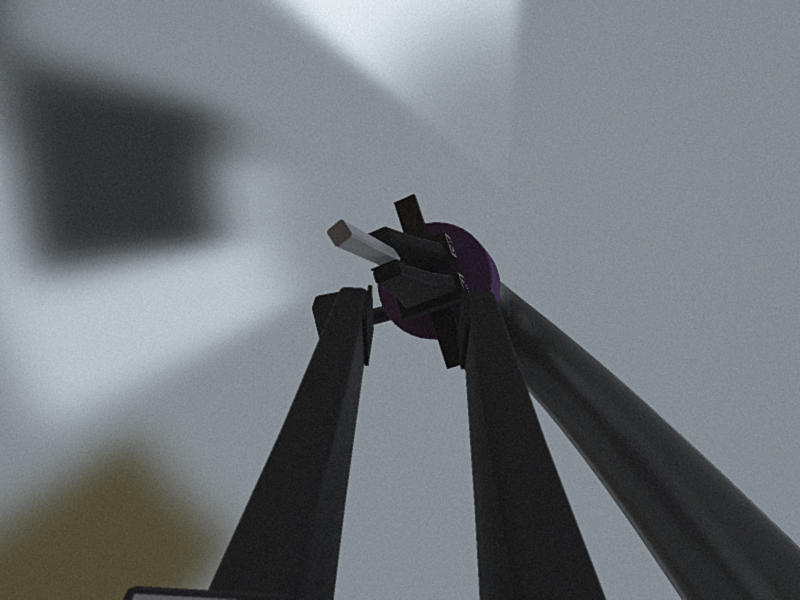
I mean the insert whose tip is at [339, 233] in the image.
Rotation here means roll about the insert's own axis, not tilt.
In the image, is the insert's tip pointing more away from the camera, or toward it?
Toward

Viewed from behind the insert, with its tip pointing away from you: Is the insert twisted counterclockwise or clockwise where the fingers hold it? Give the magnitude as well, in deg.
Clockwise, 16°
